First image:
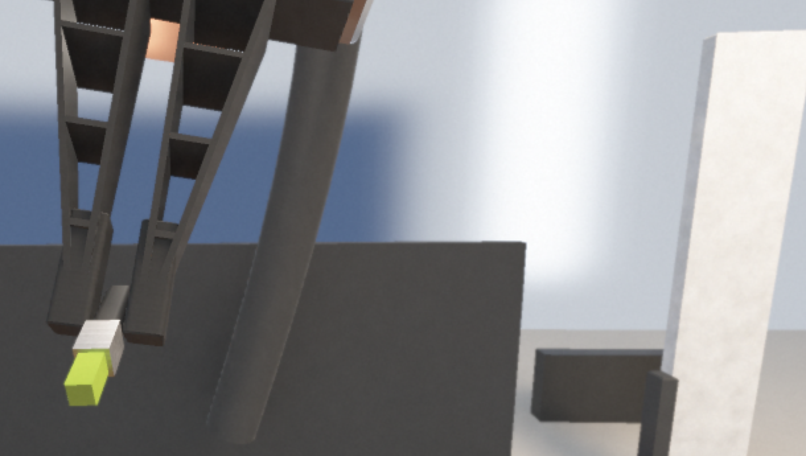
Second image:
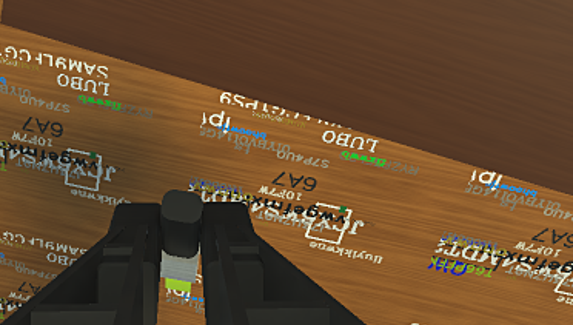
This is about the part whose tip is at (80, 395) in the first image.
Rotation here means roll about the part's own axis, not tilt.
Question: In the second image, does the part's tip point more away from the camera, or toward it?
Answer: Away
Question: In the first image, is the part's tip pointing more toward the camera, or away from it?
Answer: Toward
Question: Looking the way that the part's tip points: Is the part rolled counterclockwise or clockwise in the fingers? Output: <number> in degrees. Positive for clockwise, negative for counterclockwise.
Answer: 10.1
